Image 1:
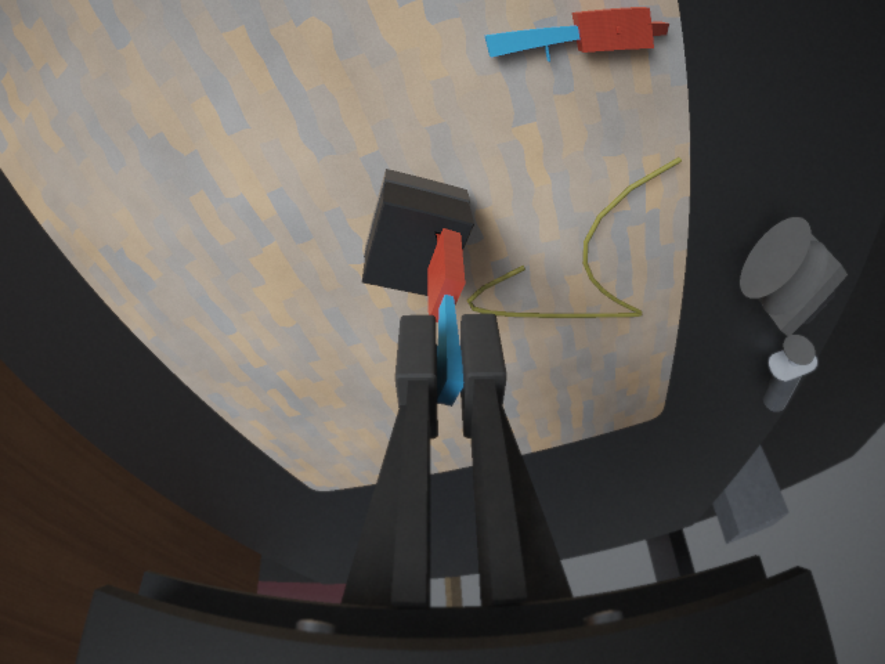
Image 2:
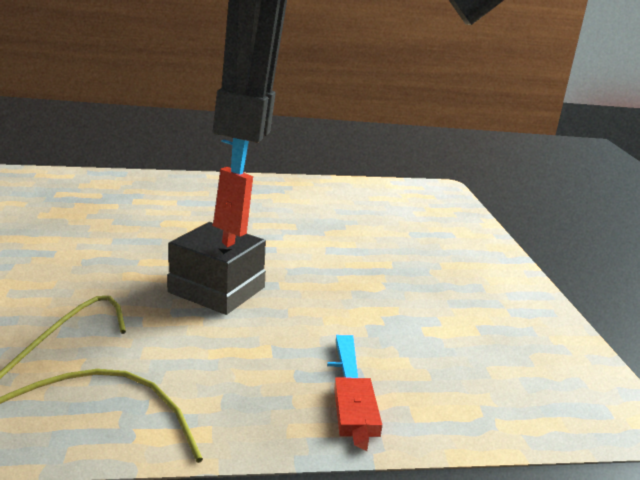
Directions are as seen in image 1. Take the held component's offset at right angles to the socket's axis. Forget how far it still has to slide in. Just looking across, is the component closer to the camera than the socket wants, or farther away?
closer
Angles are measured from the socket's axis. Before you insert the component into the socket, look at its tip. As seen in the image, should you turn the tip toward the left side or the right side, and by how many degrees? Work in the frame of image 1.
The left side, 2.2 degrees
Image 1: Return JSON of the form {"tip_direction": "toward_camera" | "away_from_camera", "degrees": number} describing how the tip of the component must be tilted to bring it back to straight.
{"tip_direction": "toward_camera", "degrees": 4.8}
